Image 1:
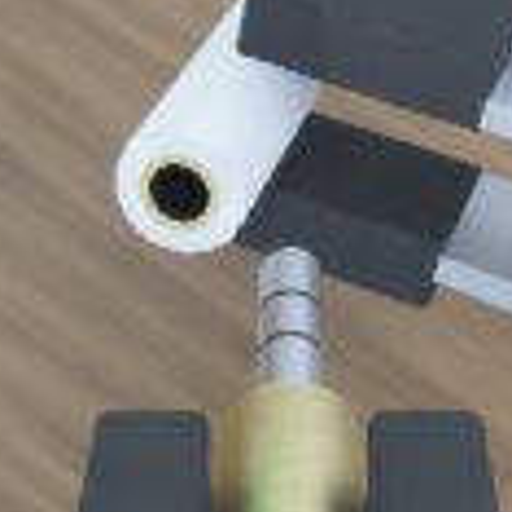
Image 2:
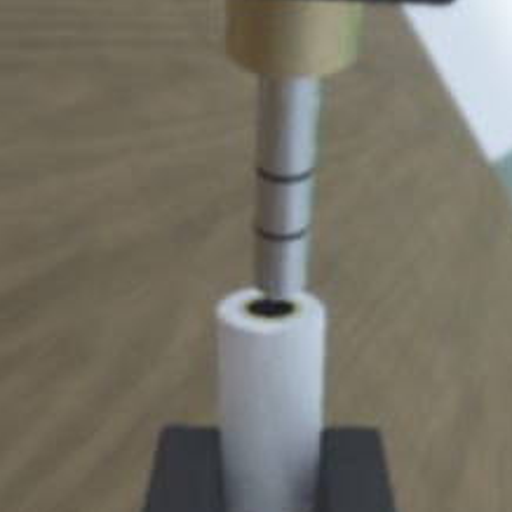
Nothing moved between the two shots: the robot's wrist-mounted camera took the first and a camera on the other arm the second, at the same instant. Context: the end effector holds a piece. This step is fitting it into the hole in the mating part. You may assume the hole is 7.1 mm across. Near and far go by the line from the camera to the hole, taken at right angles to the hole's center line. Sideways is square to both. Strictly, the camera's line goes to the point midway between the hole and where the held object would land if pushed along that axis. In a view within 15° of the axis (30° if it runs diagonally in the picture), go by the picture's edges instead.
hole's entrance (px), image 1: (179, 192)
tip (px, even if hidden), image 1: (290, 269)
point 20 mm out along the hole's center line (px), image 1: (119, 281)
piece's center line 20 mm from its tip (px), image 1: (290, 378)
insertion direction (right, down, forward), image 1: [0.28, -0.55, 0.79]
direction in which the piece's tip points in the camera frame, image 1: [0.03, -0.58, 0.81]
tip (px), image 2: (278, 288)
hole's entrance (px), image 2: (270, 307)
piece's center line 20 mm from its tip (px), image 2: (285, 139)
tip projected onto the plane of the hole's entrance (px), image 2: (277, 358)
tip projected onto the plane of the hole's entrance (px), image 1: (313, 226)
